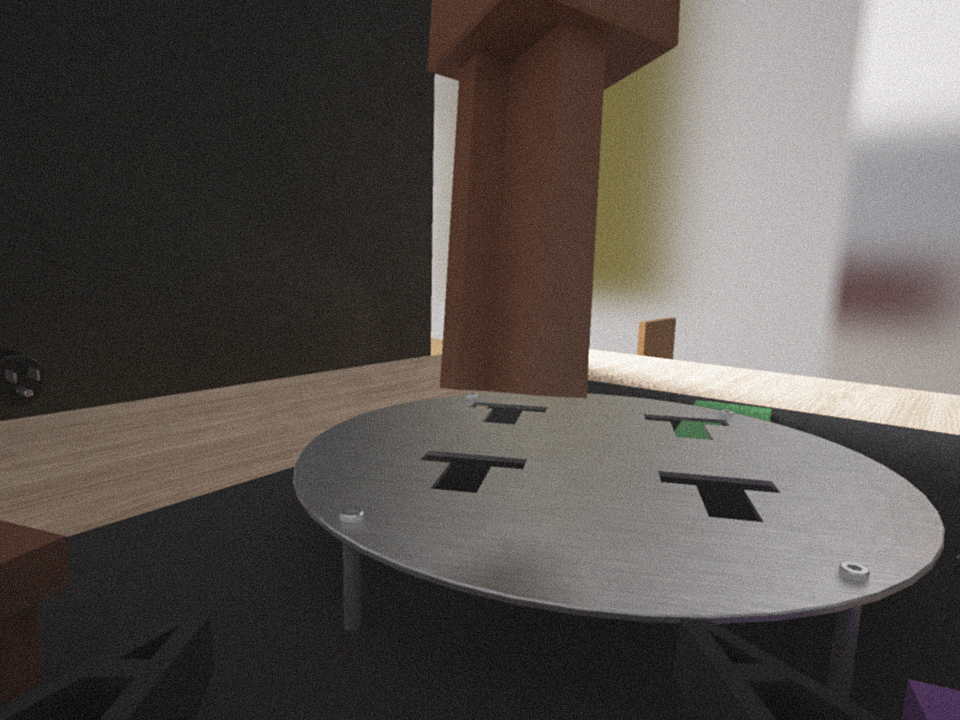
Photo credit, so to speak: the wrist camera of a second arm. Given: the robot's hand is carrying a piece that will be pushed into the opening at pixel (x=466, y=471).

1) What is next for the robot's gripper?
Tilt the piece's back end 11° toward the camera, pivoting on its tip. Twist it 39° clockwise, as seen from its back end. Move the piece 18.2 mm left and 31.0 mm away from the camera. Then guide it straight in.
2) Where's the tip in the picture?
x=525, y=393
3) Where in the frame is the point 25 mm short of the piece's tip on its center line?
x=530, y=308
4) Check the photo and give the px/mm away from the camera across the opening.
1.0
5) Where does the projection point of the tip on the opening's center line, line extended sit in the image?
x=468, y=372
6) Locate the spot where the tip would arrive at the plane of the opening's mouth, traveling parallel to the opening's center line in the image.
x=521, y=508
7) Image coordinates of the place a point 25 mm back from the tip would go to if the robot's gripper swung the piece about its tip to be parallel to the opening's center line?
x=529, y=307
